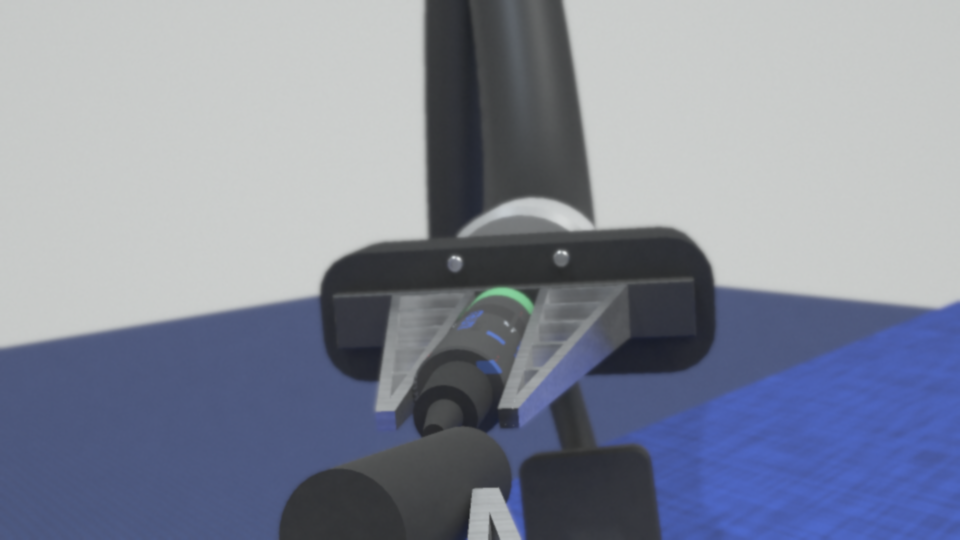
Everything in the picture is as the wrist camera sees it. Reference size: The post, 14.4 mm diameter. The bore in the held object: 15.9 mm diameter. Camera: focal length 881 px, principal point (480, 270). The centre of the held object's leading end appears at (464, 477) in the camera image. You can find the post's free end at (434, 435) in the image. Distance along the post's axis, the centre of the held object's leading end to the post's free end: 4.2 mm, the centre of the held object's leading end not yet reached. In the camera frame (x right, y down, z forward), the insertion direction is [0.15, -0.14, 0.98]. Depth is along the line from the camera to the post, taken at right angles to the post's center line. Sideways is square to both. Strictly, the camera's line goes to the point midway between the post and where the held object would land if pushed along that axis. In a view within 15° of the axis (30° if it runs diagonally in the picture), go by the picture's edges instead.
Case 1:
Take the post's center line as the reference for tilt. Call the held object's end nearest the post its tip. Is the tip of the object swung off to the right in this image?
Yes.

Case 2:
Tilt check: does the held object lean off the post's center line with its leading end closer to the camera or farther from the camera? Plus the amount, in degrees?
Farther, 6°

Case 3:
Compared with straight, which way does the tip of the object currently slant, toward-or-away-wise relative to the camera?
Away from the camera

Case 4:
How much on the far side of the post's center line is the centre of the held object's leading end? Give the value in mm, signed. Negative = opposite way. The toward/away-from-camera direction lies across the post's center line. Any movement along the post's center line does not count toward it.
2.5

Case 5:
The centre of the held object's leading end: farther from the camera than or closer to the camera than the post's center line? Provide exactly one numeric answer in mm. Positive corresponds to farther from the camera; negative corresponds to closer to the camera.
2.5

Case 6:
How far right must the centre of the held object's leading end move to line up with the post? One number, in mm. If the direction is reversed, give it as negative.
-8.3

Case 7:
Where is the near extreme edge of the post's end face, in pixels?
(439, 425)

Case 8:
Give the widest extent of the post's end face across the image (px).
24 px

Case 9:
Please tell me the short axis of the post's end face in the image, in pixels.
22 px

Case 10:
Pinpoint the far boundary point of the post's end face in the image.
(429, 445)

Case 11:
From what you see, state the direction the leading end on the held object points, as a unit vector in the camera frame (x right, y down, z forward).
[0.30, 0.06, 0.95]

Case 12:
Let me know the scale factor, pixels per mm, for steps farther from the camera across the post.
5.2

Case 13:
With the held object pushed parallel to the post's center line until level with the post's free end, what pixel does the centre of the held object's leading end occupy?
(468, 468)
